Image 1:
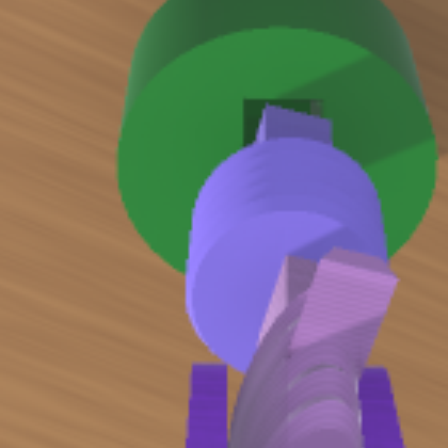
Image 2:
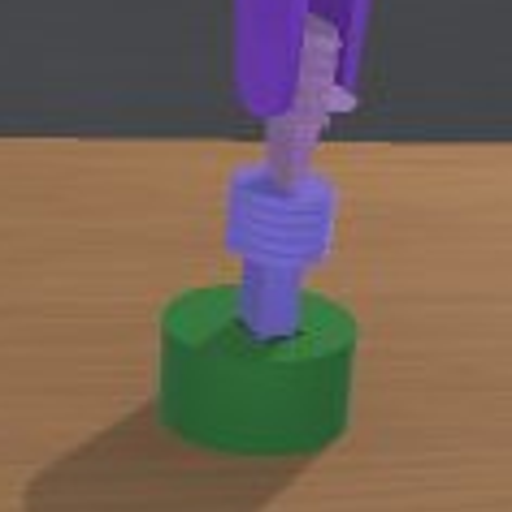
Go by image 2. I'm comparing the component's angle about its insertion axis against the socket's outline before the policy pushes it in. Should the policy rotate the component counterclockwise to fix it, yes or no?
Yes.
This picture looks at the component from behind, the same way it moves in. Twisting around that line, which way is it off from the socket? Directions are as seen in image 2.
Clockwise.
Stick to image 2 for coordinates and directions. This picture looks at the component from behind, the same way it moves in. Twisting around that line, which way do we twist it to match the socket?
Counterclockwise.
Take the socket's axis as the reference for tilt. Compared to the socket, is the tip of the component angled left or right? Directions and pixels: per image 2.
Left.
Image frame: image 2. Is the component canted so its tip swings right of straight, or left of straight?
Left
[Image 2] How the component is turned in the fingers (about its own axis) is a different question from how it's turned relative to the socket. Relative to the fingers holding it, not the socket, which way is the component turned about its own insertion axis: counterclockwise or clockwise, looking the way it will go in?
Clockwise
